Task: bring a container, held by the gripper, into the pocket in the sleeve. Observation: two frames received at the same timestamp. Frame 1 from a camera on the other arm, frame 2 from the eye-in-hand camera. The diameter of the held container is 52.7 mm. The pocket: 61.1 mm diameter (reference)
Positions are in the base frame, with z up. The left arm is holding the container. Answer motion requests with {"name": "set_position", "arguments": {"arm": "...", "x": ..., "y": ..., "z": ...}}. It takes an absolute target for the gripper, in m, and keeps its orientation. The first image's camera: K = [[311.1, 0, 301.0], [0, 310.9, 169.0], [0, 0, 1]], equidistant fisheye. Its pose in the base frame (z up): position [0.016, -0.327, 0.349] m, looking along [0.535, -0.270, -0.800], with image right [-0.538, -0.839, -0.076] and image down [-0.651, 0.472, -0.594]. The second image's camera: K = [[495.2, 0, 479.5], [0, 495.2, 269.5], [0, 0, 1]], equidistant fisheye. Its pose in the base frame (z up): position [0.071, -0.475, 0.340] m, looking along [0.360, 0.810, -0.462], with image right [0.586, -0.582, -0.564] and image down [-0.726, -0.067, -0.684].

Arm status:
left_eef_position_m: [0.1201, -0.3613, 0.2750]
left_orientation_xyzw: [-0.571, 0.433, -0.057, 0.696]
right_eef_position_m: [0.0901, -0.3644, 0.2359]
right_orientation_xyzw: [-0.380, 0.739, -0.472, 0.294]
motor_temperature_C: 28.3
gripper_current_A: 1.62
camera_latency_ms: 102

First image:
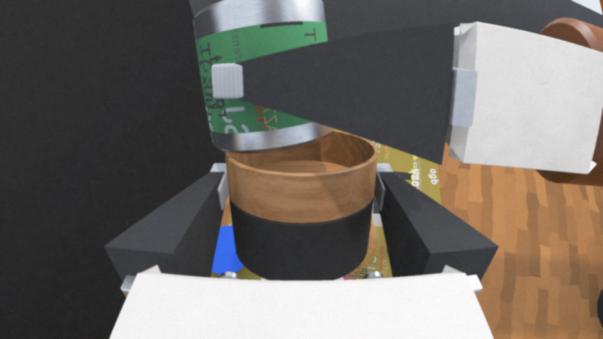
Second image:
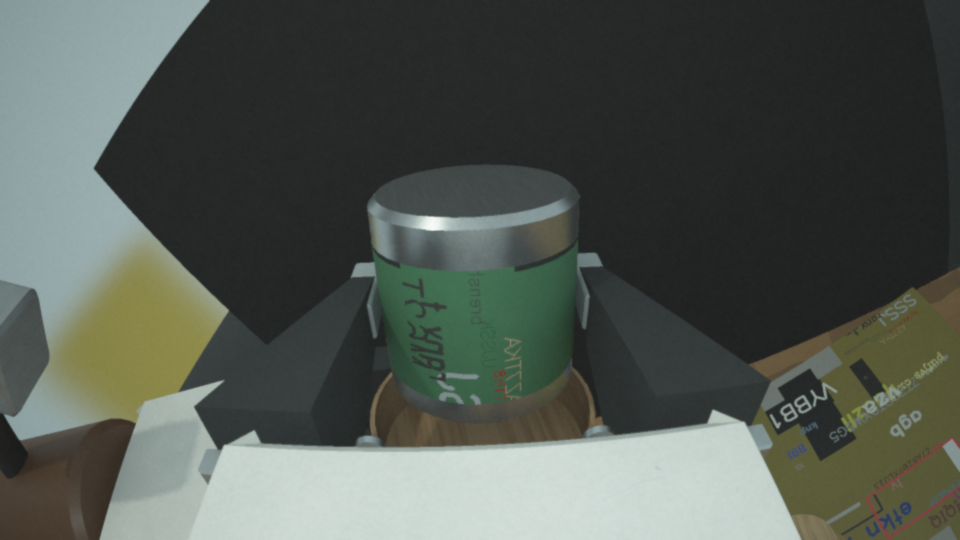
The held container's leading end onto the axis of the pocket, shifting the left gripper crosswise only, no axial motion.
{"name": "set_position", "arguments": {"arm": "left", "x": 0.1120, "y": -0.3698, "z": 0.2755}}
